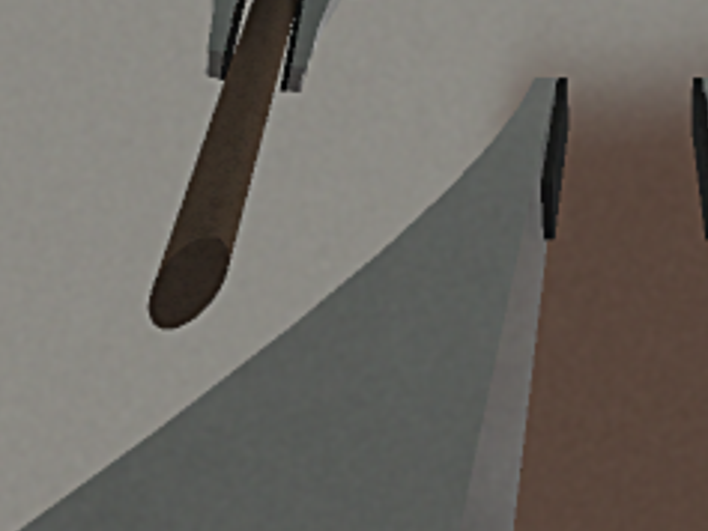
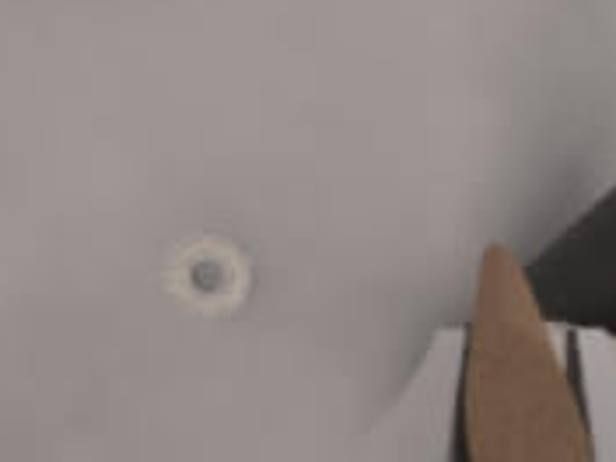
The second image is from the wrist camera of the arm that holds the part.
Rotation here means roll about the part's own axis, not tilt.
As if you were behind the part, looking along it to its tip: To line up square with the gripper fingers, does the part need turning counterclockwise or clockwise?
clockwise
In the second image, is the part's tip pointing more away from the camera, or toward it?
away
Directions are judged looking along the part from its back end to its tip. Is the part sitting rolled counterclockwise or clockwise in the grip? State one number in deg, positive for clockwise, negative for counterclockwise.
-14
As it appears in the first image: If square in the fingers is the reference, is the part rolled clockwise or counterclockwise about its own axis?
clockwise
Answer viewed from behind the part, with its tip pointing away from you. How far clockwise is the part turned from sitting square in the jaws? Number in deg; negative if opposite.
-14
